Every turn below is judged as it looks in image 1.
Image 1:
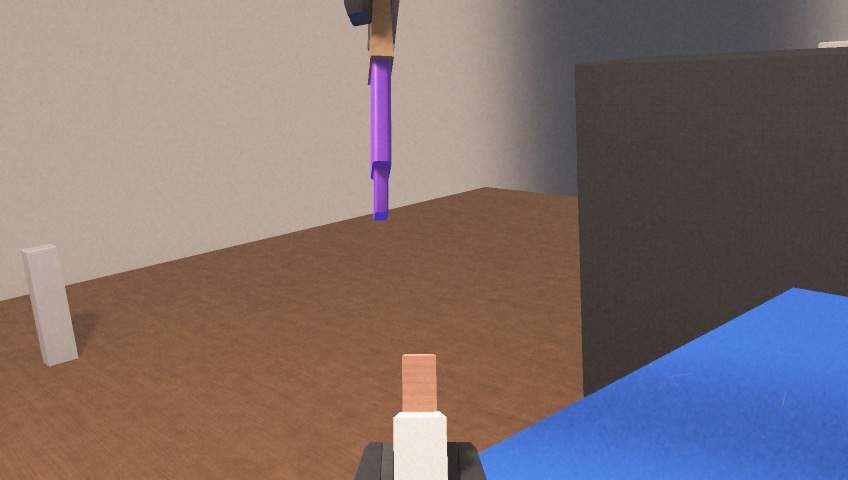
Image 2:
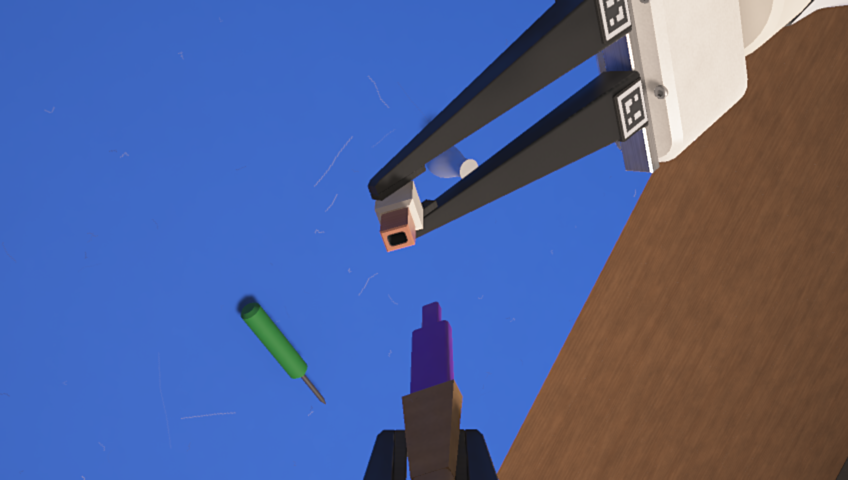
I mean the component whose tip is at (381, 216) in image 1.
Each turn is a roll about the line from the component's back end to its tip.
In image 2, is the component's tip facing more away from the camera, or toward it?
Away
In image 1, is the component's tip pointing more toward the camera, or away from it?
Toward
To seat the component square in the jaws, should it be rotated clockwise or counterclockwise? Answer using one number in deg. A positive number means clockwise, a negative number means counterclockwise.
-22
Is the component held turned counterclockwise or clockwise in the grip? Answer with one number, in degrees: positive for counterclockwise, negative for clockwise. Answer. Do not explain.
-22
